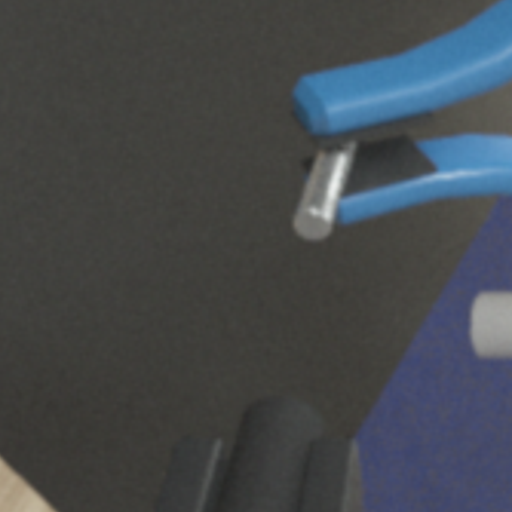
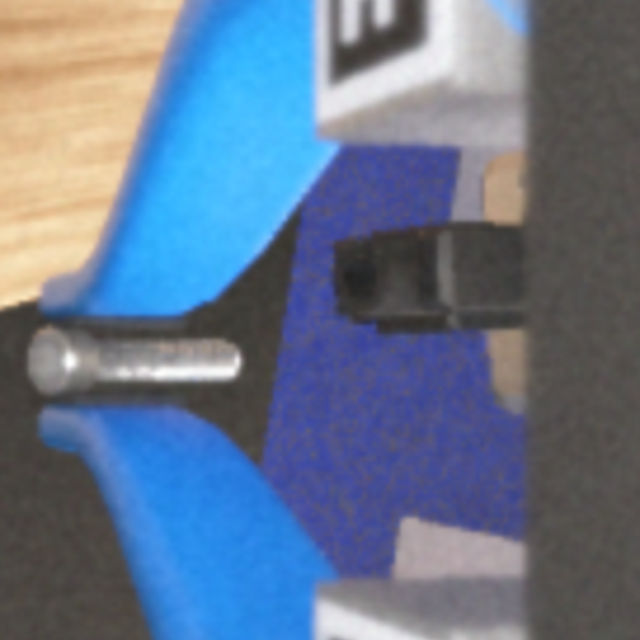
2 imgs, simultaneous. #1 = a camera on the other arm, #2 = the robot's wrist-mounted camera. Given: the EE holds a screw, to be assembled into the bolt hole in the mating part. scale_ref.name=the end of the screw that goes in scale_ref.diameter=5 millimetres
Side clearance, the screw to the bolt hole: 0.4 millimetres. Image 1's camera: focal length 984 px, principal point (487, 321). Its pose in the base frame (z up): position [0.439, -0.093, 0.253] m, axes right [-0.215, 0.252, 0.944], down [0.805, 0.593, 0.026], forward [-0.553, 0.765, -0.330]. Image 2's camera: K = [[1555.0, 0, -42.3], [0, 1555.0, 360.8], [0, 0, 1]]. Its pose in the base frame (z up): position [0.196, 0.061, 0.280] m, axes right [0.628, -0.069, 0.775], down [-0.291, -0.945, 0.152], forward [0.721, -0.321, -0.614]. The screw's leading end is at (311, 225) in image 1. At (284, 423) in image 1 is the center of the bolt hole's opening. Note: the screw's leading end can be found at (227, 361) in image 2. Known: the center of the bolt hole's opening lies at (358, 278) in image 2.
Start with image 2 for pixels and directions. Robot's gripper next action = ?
Swing the screw's back end 2 degrees toward the bottom of the picture, pivoting on its tip. Shift the screw 10.5 mm toward the top of the picture and 0.6 mm further from the camera. Then guide it straight in.
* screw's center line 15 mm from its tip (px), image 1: (330, 171)
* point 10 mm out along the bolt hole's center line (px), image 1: (298, 367)
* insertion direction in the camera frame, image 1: [-0.02, 0.64, -0.77]
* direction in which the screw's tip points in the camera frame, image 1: [-0.04, 0.61, -0.79]
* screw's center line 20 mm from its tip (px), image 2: (112, 361)
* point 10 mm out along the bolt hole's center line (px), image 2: (310, 278)
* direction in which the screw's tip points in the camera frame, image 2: [0.79, 0.00, 0.61]
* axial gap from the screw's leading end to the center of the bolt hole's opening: 26.9 mm
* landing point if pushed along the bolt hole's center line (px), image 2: (364, 354)
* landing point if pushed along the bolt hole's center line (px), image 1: (274, 358)
